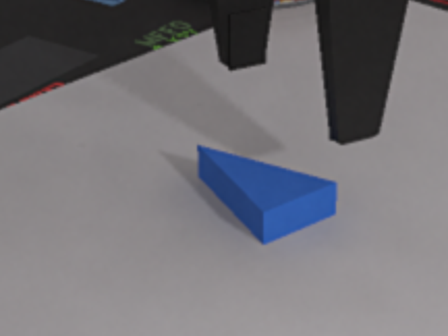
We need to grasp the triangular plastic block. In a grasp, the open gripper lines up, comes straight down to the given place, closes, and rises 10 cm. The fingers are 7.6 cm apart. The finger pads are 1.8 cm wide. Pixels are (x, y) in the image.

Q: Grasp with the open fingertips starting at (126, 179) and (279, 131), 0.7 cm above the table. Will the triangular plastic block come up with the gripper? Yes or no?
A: Yes
